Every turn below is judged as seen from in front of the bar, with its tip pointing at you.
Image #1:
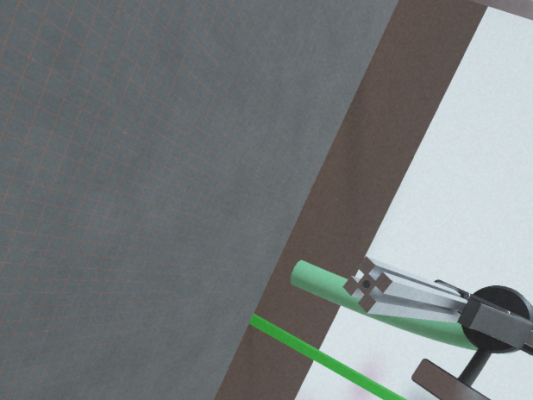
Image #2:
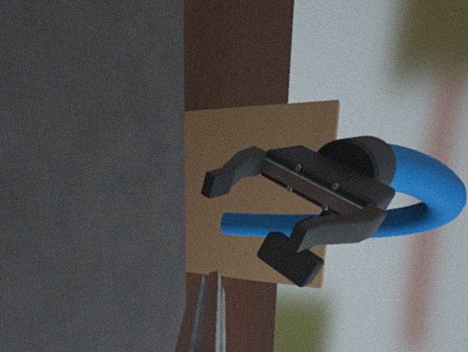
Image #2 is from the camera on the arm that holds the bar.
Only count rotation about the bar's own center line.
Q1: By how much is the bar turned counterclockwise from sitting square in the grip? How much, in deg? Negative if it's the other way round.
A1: -15.7
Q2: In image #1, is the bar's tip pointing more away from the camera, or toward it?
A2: toward
